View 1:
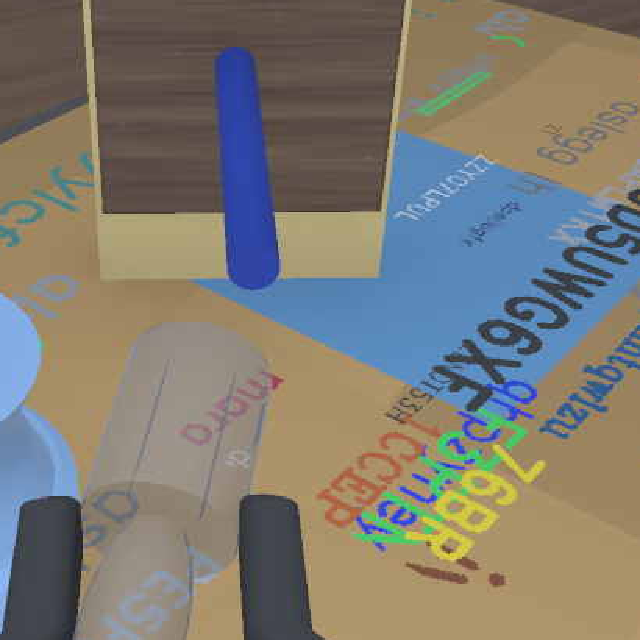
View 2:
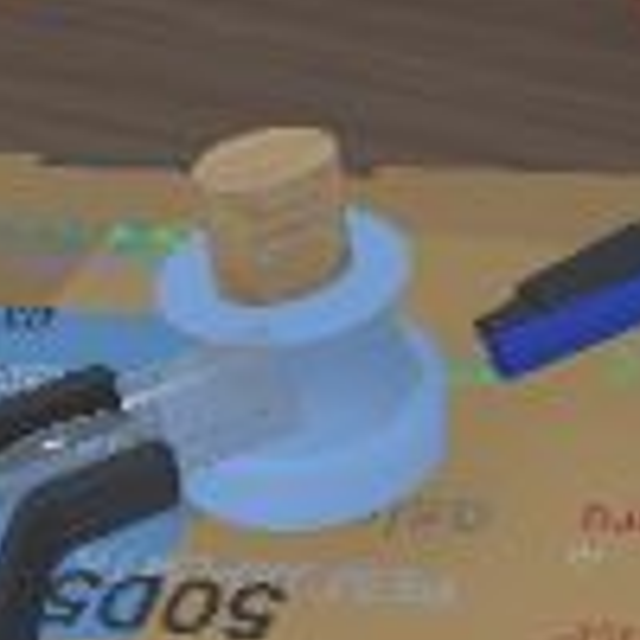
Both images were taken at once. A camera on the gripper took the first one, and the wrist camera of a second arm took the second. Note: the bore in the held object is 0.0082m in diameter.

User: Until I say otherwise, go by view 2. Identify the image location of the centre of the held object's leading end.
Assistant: x=286, y=374

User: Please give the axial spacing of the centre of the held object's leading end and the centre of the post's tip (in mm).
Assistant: 31.9 mm

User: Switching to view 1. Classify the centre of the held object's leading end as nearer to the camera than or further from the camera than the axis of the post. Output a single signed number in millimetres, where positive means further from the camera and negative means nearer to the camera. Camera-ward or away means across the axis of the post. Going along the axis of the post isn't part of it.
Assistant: -6.9

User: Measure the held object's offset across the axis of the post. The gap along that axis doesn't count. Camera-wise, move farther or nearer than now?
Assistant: Farther

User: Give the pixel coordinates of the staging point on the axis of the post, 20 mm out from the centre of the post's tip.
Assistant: x=261, y=353

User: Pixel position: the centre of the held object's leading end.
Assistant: x=200, y=371

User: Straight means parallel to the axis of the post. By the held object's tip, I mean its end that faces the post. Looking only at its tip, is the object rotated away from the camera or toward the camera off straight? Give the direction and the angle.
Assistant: Toward the camera, 8°

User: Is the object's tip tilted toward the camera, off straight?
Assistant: Yes.

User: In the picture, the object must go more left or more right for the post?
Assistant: More right

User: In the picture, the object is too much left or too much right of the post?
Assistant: Too much left

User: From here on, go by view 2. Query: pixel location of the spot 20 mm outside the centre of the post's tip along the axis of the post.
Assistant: x=385, y=406

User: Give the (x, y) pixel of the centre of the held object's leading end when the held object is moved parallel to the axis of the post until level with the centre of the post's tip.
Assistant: x=470, y=301

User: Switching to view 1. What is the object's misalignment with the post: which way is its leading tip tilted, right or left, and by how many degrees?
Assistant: Right, 12 degrees

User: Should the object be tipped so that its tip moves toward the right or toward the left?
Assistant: Its tip should move toward the left.

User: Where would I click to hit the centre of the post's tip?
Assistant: x=253, y=267

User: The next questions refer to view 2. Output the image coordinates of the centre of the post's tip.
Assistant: x=499, y=359

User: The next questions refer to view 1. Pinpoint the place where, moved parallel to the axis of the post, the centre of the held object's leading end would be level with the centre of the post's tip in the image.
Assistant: x=197, y=229

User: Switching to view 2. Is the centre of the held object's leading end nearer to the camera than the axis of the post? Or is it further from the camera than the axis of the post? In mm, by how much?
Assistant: further, 2.3 mm

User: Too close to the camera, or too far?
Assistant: Too far.
